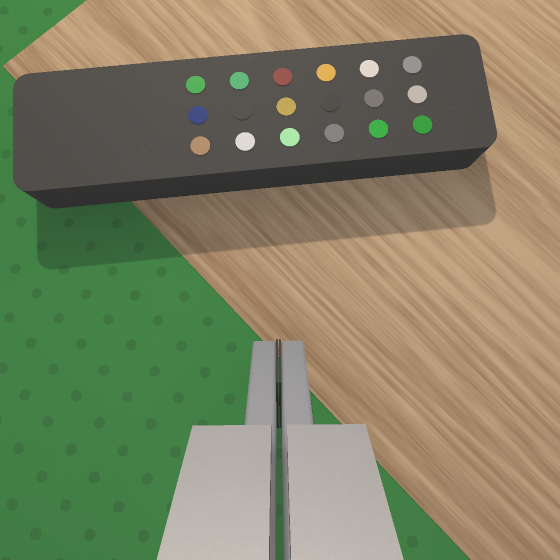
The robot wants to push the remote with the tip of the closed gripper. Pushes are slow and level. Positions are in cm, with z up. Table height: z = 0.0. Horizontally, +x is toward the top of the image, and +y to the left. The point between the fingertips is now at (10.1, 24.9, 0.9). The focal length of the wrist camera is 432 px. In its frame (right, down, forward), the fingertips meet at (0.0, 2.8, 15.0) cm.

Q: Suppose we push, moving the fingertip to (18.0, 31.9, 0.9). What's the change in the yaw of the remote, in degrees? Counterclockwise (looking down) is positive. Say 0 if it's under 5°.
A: -15
